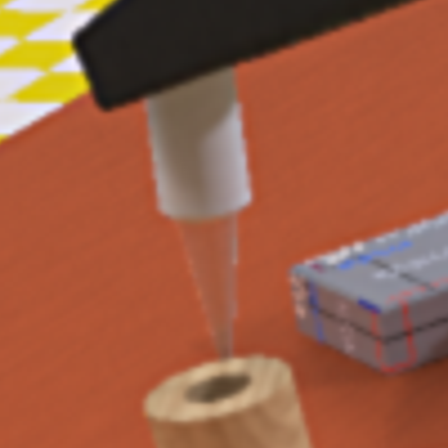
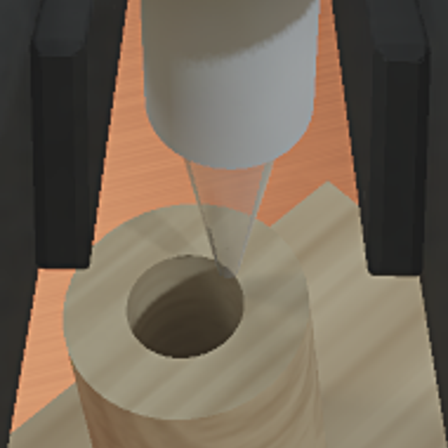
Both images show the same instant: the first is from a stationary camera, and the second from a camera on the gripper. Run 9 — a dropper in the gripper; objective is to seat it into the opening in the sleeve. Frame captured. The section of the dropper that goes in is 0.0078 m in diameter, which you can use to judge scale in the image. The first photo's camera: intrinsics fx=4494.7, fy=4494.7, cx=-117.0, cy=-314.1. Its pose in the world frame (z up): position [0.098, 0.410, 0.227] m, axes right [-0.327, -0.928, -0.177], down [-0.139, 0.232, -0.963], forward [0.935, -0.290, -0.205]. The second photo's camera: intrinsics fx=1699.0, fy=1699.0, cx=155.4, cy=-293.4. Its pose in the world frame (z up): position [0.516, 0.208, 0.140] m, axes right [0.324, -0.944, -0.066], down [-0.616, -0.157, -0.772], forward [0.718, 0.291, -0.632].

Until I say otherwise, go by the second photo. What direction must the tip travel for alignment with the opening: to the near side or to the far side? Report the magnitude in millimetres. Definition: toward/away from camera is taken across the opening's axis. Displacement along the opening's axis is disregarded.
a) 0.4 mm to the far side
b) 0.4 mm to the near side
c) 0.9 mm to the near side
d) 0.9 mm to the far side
c
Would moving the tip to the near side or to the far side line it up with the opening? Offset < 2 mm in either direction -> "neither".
neither
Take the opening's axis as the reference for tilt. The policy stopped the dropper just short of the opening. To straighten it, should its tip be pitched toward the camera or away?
Its tip should be pitched toward the camera.
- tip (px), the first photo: [225, 359]
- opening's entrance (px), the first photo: [217, 388]
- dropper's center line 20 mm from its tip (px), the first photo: [205, 202]
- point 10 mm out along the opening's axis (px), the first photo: [196, 311]
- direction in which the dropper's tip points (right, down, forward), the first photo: [0.14, 0.97, 0.19]
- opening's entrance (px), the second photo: [185, 305]
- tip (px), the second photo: [228, 268]
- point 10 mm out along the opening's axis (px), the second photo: [168, 217]
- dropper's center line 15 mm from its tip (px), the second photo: [228, 143]
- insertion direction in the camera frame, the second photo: [0.12, 0.81, 0.58]
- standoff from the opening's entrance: 2.1 mm
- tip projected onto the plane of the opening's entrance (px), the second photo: [231, 286]
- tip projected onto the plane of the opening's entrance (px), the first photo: [230, 375]
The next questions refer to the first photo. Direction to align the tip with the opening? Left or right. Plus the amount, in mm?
1.9 mm left
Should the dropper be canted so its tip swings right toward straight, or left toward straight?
Right
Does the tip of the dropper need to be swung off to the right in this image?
Yes.
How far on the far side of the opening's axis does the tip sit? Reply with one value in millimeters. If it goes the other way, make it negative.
3.1
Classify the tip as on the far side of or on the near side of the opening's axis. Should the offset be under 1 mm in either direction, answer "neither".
far side
